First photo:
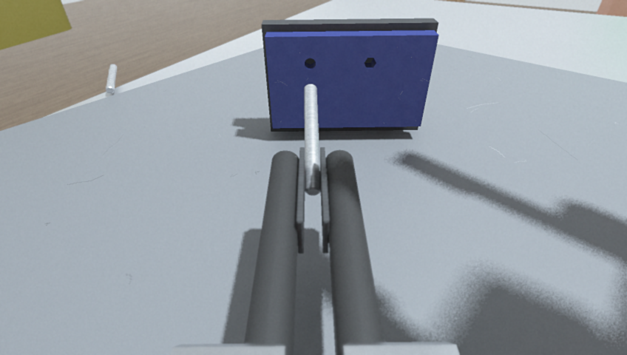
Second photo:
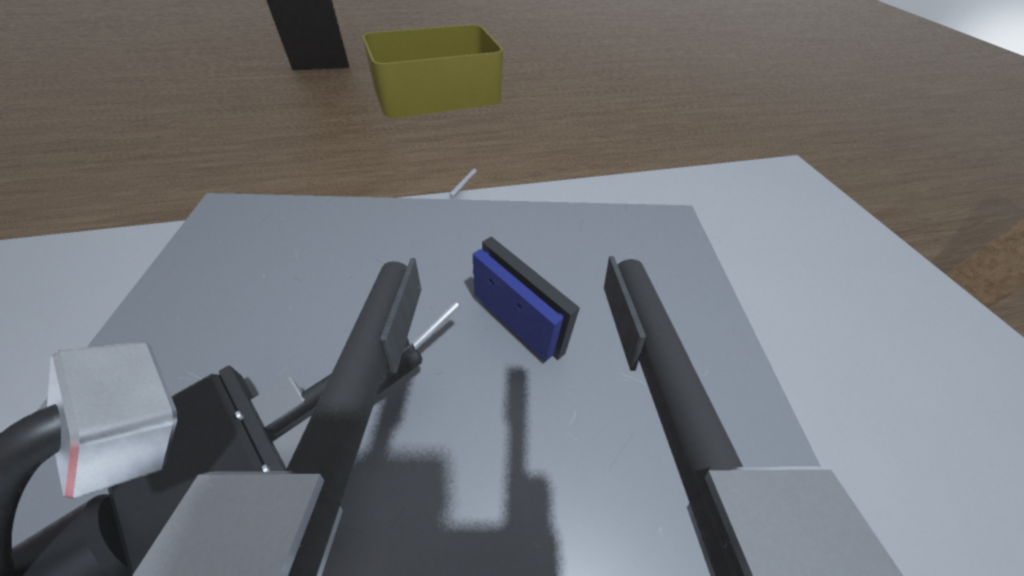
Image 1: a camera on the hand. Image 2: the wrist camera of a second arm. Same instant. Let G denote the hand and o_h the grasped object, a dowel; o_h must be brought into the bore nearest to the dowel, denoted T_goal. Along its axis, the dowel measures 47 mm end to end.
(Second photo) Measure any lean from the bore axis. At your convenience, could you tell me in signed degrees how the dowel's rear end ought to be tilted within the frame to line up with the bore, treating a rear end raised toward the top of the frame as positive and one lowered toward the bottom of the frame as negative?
+10°
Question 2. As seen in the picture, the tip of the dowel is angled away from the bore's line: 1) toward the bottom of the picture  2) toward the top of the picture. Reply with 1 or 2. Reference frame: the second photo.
2
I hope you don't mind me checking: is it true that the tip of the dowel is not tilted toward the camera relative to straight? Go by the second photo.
No
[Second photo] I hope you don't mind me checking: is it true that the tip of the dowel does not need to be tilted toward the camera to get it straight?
Yes
